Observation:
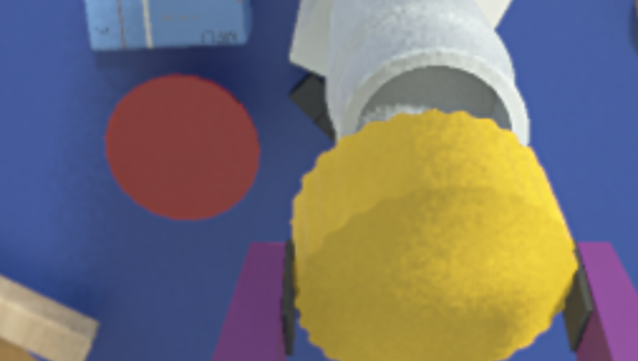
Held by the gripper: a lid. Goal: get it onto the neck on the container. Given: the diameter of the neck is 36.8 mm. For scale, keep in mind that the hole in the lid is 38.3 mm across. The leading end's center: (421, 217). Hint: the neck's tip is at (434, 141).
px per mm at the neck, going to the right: 5.3
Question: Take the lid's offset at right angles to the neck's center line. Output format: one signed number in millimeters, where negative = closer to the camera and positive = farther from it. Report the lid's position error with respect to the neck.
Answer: 2.1
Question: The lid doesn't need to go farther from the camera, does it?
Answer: No, it doesn't.
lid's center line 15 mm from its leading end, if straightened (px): (430, 267)
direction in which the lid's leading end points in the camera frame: [-0.08, -0.66, 0.74]
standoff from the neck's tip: 23.1 mm
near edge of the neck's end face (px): (415, 54)
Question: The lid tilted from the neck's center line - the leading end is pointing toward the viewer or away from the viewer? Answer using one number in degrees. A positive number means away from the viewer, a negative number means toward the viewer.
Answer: -13
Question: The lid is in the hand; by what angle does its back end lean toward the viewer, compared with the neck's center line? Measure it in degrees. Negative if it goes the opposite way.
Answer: -13
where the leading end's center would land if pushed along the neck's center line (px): (410, 156)
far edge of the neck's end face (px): (450, 219)
